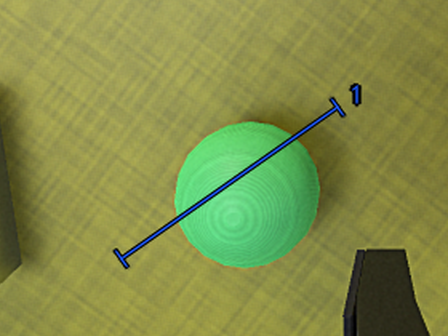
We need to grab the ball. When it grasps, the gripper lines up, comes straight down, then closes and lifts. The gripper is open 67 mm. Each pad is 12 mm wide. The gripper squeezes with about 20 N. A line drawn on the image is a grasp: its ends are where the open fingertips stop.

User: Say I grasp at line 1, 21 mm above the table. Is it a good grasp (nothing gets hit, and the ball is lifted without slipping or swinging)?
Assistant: Yes
